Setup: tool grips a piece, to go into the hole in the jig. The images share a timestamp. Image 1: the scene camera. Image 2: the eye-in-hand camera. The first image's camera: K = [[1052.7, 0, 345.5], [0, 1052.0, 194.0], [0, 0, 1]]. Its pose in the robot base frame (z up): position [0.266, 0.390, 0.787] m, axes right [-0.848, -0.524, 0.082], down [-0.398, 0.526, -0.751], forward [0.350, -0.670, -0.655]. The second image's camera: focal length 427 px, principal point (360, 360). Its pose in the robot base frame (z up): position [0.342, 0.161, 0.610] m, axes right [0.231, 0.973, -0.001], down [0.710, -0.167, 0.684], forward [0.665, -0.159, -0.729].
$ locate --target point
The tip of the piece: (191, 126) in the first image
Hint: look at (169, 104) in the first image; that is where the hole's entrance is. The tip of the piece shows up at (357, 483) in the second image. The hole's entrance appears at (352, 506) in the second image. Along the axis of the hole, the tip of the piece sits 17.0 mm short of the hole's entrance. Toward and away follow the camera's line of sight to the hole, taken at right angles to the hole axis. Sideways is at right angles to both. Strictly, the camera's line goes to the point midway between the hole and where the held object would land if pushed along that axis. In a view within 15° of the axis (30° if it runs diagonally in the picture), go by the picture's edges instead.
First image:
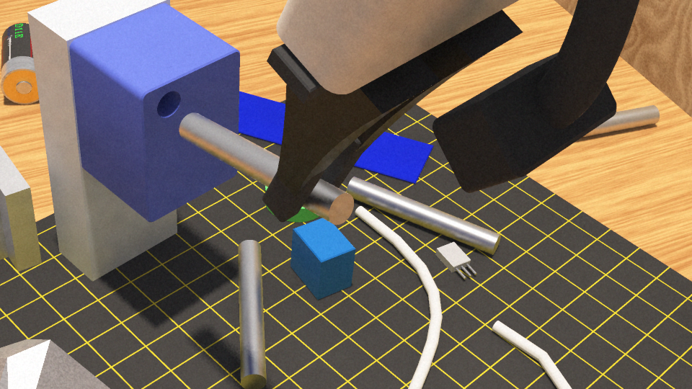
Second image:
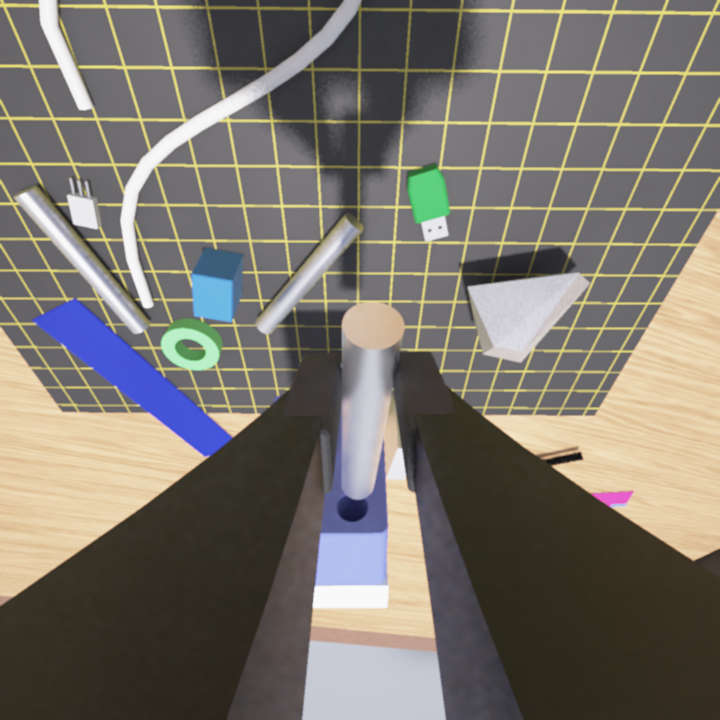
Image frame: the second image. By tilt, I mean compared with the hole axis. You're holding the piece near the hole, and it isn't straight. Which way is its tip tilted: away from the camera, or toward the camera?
away

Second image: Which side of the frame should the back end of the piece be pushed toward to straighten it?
Left

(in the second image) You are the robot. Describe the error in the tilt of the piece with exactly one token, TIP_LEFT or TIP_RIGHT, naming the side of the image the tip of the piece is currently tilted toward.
TIP_LEFT

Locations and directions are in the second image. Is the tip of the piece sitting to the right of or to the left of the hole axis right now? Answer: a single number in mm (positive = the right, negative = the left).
2

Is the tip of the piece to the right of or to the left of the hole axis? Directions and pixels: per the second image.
Right
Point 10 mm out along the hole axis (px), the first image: (185, 115)
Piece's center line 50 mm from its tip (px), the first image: (271, 170)
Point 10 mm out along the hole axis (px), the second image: (351, 493)
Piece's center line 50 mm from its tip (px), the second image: (364, 418)
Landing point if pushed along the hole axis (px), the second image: (358, 506)
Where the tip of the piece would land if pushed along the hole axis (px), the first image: (164, 107)

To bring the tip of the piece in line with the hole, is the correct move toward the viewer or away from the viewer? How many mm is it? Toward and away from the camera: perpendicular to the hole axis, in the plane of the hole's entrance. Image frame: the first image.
Away, 1 mm

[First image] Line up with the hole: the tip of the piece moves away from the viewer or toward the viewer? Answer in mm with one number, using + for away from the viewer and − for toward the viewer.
1
